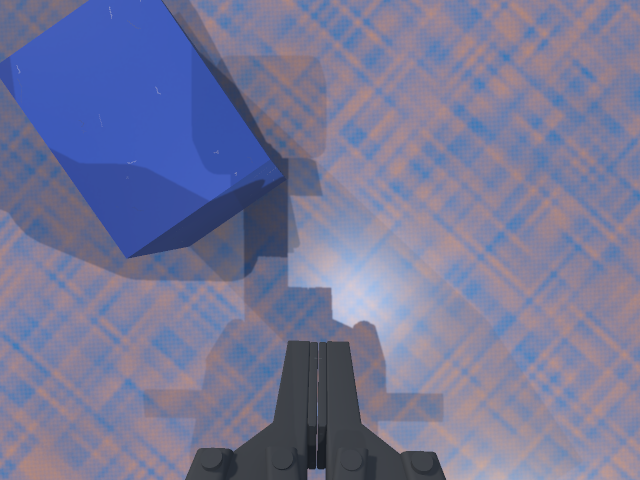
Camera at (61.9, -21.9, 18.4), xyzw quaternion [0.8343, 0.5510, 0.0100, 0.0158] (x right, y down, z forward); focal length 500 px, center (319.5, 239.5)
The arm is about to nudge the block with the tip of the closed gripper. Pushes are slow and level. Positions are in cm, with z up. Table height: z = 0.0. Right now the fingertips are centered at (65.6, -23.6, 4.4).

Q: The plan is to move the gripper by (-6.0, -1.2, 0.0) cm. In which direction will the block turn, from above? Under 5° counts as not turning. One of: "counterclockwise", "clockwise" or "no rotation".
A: no rotation

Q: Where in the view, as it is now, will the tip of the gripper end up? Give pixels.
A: (195, 187)
